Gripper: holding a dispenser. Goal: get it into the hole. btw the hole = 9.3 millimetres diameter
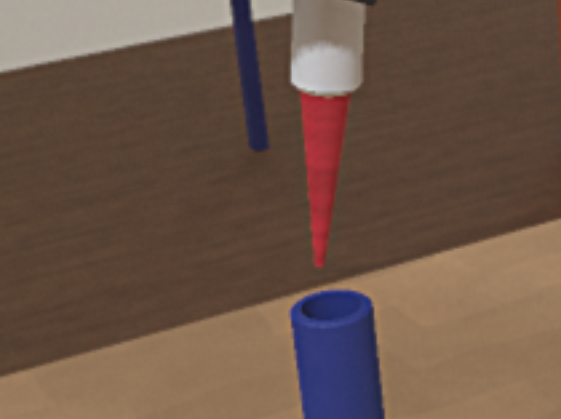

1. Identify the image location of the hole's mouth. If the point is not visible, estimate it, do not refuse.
[331, 306]
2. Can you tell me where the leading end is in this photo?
[319, 264]
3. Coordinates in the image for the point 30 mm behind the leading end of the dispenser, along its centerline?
[326, 72]
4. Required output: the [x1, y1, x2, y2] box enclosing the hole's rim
[300, 292, 361, 320]
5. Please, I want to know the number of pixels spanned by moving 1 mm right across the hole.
6.6
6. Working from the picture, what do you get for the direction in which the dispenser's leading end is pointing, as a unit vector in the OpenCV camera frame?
[-0.05, 0.92, 0.39]
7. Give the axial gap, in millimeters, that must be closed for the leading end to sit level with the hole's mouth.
7.0 mm
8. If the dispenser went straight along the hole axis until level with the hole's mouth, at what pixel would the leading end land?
[324, 307]
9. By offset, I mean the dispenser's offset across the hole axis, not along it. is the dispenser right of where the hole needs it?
no
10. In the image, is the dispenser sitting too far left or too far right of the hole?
Left
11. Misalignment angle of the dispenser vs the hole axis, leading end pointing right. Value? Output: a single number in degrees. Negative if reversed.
-8
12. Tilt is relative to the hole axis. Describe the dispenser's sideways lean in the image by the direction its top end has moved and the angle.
Right, 8°
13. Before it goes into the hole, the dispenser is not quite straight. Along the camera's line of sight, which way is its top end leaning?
Toward the camera
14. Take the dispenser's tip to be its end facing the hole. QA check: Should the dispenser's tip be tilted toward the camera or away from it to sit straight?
The tip should be tilted 3° toward the camera.
